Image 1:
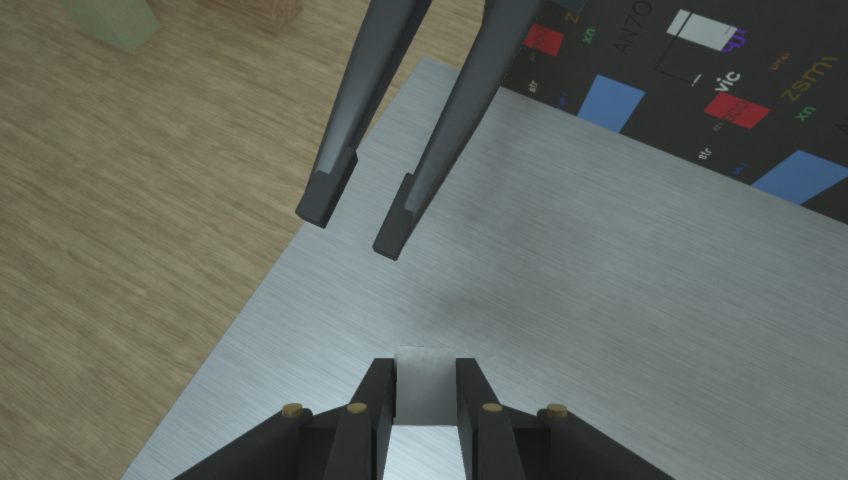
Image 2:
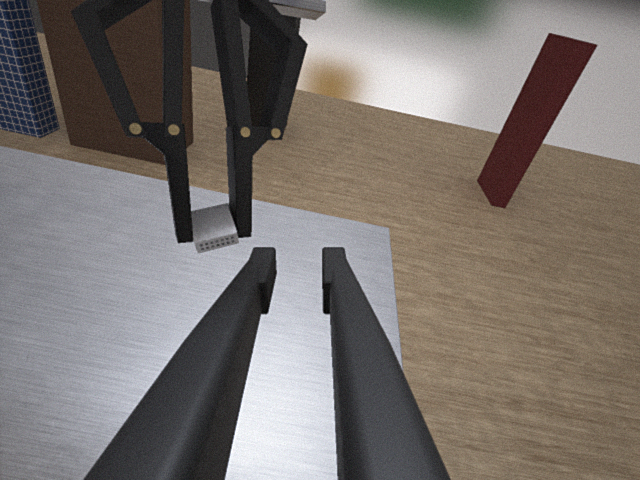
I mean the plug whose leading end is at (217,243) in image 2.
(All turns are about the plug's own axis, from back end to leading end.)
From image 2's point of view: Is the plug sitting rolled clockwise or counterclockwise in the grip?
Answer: counterclockwise
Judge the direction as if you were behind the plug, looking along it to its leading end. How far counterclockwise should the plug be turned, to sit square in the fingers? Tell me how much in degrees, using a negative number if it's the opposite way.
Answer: +12
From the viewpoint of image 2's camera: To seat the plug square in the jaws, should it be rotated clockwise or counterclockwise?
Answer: clockwise
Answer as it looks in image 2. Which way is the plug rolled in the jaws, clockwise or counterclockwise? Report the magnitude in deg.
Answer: 12° counterclockwise
